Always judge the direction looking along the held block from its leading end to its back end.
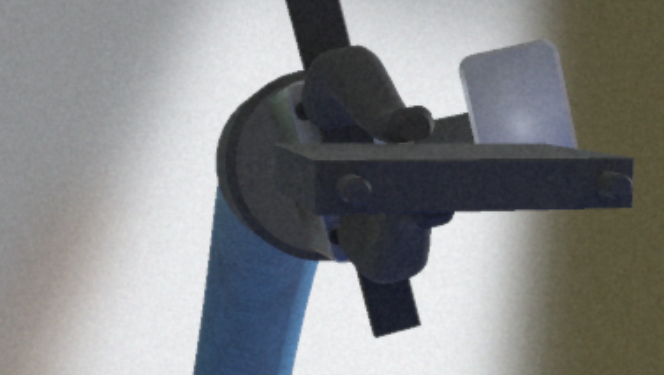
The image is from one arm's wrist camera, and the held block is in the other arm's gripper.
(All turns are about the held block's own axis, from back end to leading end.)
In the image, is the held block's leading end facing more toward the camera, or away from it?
toward

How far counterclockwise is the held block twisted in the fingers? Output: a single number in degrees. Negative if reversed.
-12
